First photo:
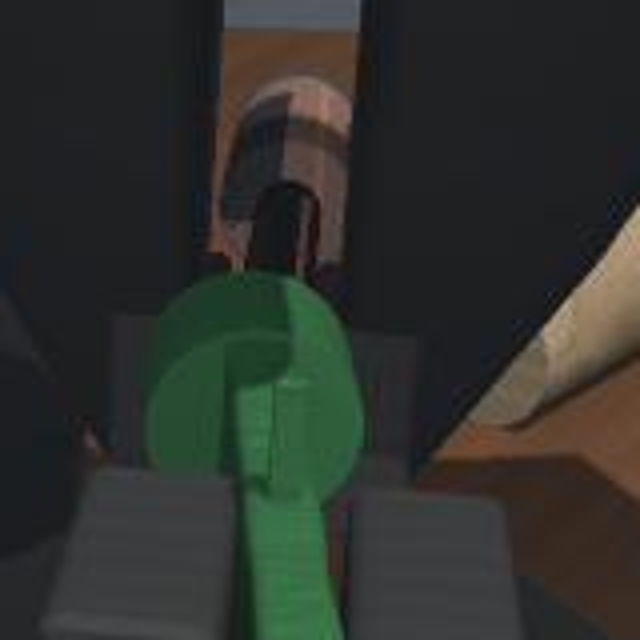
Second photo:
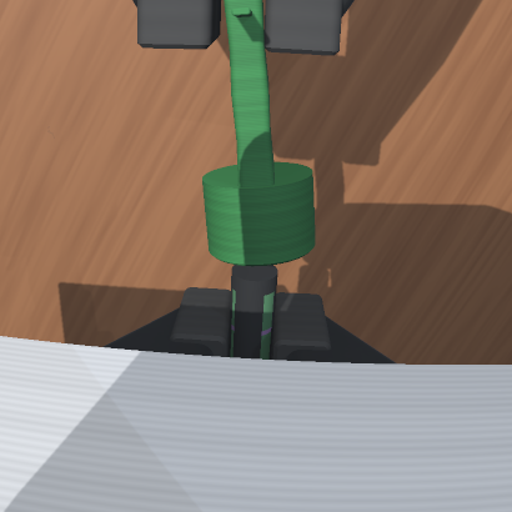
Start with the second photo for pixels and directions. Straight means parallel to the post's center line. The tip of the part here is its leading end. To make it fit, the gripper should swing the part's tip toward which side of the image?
Left

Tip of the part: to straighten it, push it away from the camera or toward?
Away

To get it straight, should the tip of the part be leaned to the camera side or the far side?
Lean it 5° to the far side.

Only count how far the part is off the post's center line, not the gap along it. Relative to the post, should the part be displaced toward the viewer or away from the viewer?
Away from the viewer

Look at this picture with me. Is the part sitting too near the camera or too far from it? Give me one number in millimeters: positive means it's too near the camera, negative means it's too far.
+10 mm

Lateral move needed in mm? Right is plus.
-1 mm

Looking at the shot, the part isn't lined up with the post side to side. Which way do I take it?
Left

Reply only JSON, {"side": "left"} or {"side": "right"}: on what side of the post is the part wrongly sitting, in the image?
{"side": "right"}
